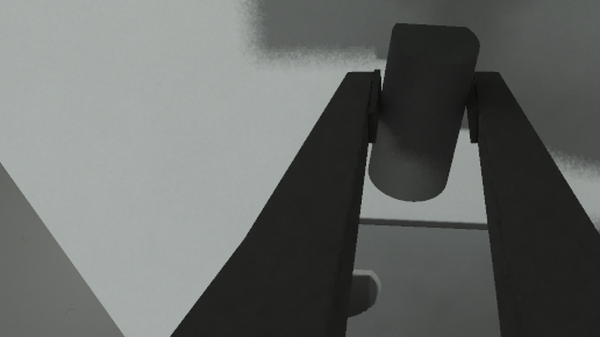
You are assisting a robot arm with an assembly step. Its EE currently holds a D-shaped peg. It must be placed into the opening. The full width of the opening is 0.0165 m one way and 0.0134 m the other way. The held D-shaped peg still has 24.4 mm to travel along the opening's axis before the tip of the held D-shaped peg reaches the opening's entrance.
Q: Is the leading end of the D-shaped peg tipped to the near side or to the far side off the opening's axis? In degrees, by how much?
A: 10° to the far side
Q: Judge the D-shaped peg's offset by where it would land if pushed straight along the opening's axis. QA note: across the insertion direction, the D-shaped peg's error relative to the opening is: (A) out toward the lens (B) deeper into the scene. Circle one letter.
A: B
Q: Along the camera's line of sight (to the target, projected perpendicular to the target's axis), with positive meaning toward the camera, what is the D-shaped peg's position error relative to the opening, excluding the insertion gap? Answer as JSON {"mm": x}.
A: {"mm": -1.9}
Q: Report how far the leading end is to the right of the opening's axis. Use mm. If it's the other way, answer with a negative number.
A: 12.9
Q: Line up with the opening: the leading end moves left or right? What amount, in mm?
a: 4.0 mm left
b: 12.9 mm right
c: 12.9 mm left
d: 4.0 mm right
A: c
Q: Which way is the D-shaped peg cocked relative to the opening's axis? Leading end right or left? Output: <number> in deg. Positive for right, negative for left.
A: -6
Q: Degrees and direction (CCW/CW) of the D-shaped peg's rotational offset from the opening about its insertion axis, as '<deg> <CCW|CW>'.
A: 10 CCW
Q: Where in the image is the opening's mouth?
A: [334, 287]
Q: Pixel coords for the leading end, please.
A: [407, 174]
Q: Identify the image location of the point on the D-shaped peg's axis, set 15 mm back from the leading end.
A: [421, 108]
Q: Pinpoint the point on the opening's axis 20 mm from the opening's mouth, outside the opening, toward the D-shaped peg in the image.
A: [335, 199]
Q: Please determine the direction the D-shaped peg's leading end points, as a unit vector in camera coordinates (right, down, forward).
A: [-0.17, 0.80, 0.58]
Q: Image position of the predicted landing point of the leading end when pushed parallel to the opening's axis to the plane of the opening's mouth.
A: [402, 282]
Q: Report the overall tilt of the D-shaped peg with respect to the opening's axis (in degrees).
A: 12
